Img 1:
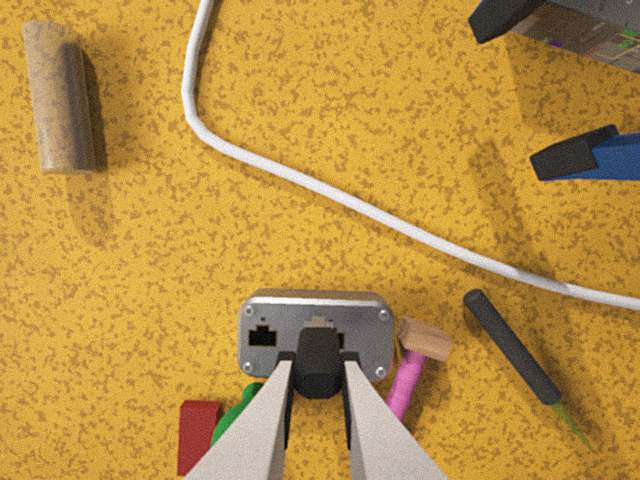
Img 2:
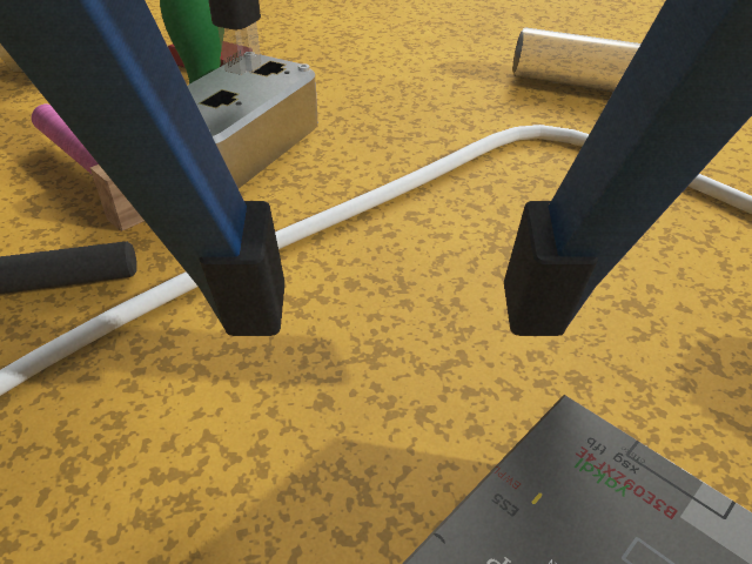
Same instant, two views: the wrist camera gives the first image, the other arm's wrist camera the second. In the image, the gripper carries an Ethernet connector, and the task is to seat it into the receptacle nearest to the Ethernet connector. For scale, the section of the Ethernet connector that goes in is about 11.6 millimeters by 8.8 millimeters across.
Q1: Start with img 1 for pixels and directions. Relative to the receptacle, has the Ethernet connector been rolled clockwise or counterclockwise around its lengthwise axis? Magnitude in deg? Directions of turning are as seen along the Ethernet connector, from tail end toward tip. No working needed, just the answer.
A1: counterclockwise, 1 degree
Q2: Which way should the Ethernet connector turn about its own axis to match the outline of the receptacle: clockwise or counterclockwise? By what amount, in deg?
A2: clockwise, 1 degree
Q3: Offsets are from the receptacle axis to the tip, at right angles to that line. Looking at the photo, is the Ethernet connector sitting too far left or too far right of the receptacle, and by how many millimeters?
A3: Too far left, 4.7 mm
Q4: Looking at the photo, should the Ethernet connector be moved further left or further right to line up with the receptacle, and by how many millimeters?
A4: Further right, 4.7 mm
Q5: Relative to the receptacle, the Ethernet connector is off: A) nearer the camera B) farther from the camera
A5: A
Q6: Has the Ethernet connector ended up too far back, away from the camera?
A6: No
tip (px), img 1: [318, 329]
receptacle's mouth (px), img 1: [330, 340]
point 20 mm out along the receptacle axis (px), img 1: [331, 358]
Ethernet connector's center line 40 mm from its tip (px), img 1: [318, 372]
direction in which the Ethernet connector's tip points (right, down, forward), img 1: [0.00, -0.09, 1.00]
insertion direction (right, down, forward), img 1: [0.00, -0.08, 1.00]
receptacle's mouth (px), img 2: [219, 98]
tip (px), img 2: [243, 67]
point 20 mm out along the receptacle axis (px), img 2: [209, 41]
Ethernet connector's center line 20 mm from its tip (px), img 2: [234, 5]
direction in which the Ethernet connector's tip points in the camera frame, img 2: [0.01, 0.76, 0.65]
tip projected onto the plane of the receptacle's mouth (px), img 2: [247, 97]
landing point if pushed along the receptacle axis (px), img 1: [318, 321]
